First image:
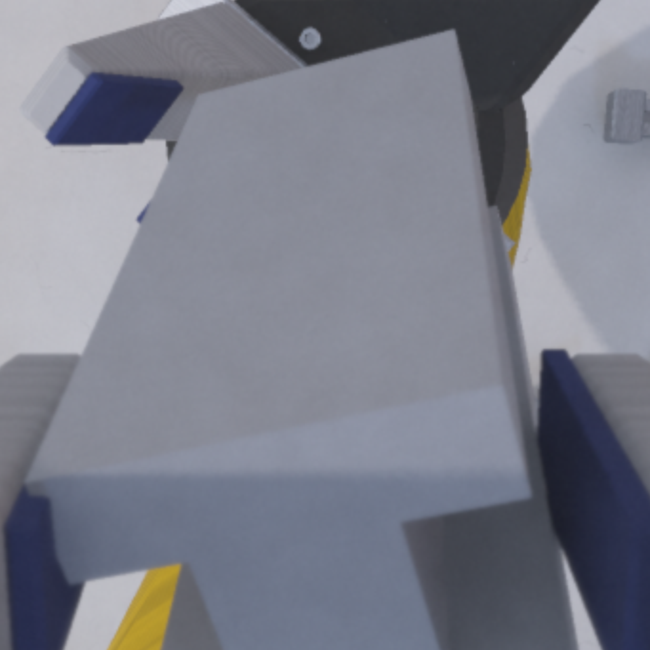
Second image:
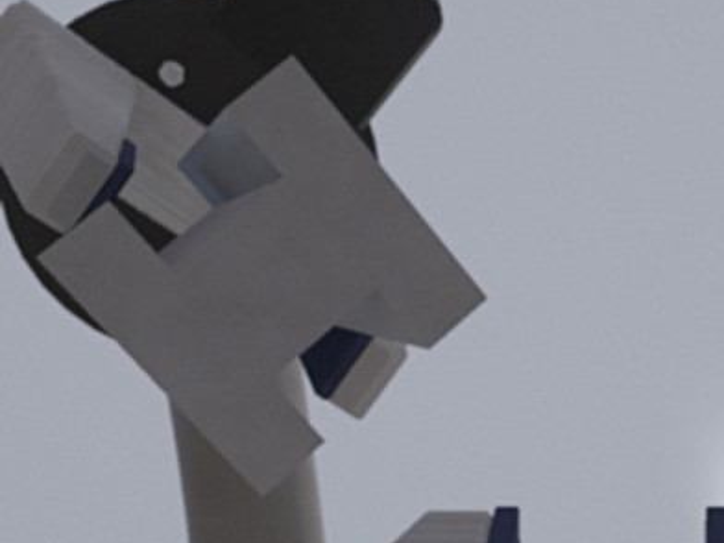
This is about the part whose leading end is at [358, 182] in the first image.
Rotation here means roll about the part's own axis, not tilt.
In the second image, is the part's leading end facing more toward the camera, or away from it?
toward

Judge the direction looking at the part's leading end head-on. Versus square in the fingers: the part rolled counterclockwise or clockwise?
clockwise

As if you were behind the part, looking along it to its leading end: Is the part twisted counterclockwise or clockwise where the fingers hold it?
counterclockwise
